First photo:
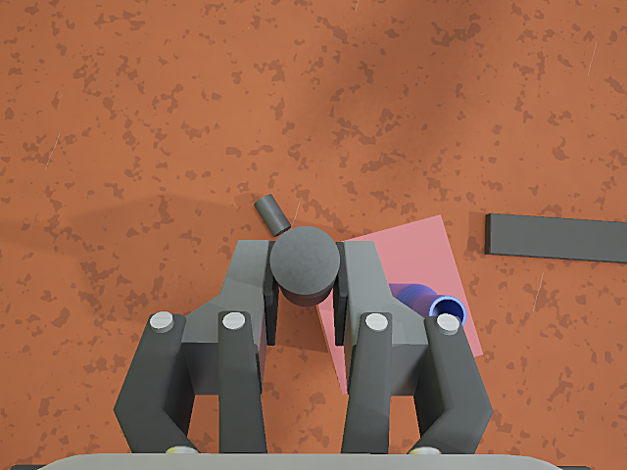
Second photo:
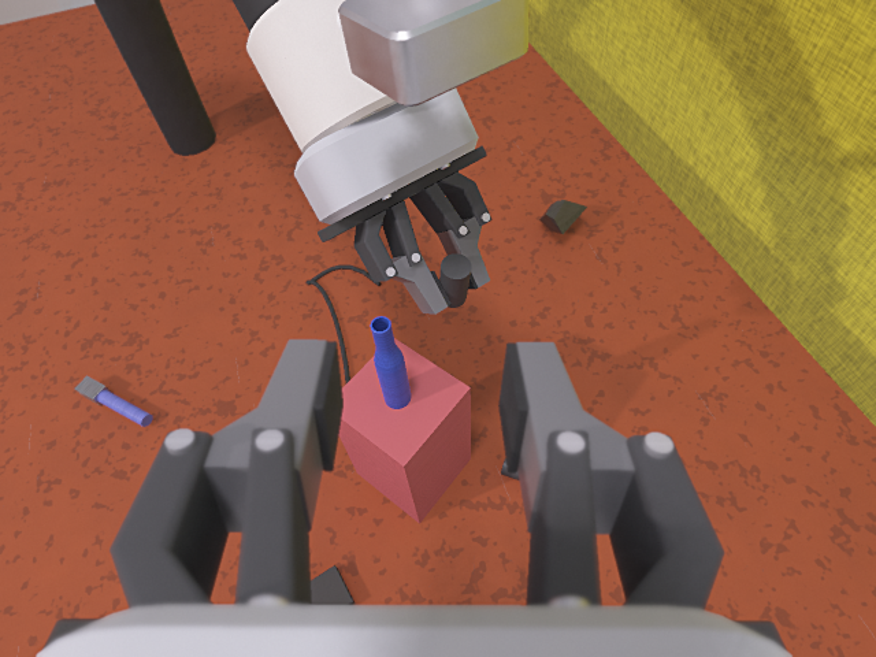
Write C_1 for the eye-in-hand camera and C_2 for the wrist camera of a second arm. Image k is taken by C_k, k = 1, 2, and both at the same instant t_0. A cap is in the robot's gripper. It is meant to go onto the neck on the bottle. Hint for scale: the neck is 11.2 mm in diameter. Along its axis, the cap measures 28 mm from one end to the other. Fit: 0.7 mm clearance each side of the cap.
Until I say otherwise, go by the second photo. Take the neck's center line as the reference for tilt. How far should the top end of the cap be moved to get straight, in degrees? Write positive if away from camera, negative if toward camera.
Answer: +7.1°
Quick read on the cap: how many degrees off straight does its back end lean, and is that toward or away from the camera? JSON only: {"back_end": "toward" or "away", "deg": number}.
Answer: {"back_end": "toward", "deg": 7.1}
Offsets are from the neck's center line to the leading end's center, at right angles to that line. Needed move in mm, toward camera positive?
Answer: 10.8 mm
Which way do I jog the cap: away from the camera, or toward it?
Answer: toward
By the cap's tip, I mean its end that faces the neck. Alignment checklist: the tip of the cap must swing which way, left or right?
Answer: right
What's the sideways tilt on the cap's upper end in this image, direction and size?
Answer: Right, 4.7°
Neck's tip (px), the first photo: (448, 314)
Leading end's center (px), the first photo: (306, 279)
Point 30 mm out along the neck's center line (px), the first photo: (490, 324)
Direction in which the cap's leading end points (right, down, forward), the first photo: [0.00, 0.25, 0.97]
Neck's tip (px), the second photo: (380, 324)
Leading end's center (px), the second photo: (452, 295)
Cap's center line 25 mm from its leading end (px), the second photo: (455, 270)
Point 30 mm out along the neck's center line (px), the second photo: (372, 289)
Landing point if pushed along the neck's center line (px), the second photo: (452, 298)
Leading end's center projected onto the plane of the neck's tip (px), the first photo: (306, 279)
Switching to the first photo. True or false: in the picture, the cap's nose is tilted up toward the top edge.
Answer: False
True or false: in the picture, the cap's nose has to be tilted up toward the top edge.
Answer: True
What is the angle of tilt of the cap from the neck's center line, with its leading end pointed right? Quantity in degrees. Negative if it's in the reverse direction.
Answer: 0.7
